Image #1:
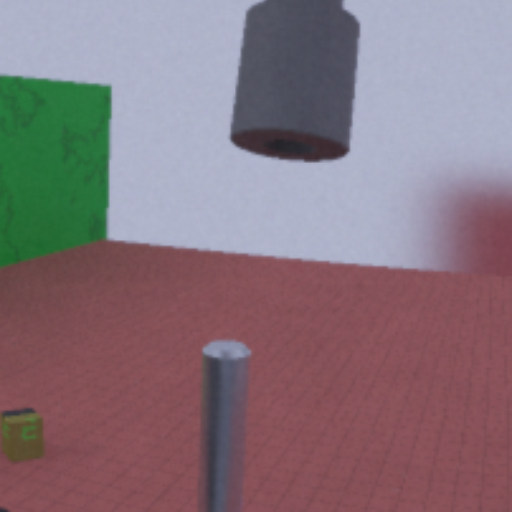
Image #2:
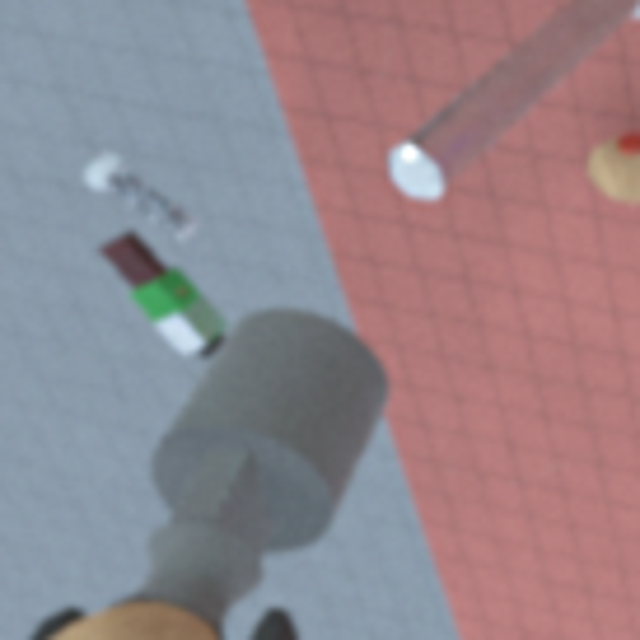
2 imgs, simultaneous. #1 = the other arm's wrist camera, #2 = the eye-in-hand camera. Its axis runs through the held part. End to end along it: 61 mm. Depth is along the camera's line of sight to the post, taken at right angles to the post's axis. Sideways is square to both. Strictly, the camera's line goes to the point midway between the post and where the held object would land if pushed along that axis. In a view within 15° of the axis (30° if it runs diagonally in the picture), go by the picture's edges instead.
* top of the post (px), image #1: [226, 345]
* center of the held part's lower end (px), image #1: [288, 147]
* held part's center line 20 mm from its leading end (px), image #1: [302, 24]
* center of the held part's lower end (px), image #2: [308, 371]
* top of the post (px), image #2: [411, 177]
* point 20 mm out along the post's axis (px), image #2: [315, 262]
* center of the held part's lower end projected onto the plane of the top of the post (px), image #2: [452, 232]
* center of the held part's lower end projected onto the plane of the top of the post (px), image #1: [279, 344]

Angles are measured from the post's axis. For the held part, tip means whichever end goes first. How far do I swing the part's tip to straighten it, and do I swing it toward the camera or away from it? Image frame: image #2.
12.4°, toward the camera

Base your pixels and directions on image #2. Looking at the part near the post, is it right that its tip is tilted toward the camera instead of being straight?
No

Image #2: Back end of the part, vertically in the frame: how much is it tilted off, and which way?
10.9°, down

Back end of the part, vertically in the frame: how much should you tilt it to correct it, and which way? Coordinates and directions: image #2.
10.9°, up

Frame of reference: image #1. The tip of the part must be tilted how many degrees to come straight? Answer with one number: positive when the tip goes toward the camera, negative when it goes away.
-15.9°

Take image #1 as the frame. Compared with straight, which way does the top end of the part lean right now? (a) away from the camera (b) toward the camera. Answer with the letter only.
a

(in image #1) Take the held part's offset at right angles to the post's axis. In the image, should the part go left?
Yes

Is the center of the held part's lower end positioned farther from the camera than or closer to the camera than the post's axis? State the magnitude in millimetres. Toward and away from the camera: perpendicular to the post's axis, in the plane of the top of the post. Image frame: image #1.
farther, 1.7 mm
